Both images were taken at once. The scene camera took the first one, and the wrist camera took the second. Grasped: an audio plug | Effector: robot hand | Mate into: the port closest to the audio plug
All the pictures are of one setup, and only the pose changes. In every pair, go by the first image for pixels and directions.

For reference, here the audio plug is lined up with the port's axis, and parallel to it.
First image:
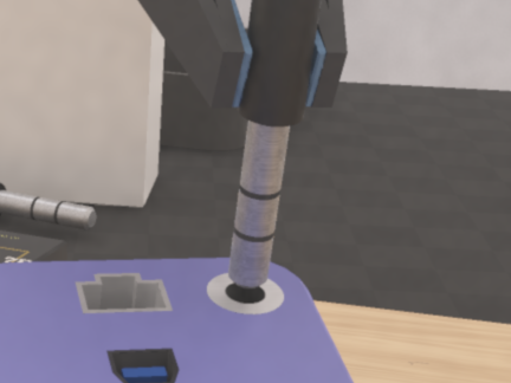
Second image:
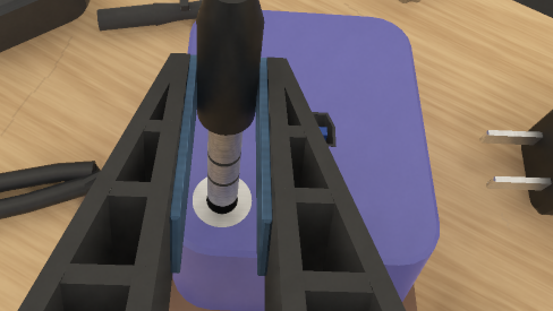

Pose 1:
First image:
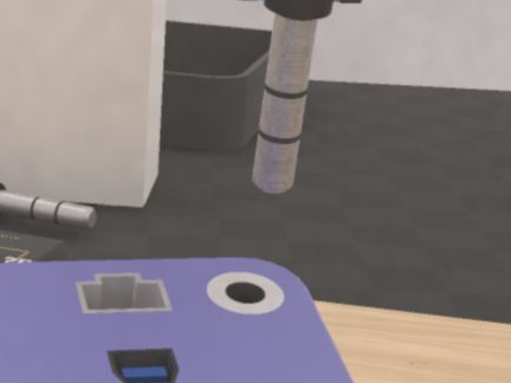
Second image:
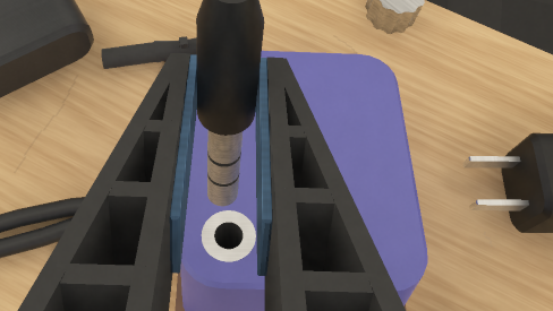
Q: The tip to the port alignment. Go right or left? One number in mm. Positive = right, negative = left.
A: -1.8
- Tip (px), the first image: x=271, y=186
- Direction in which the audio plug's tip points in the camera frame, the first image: [-0.12, 0.89, 0.45]
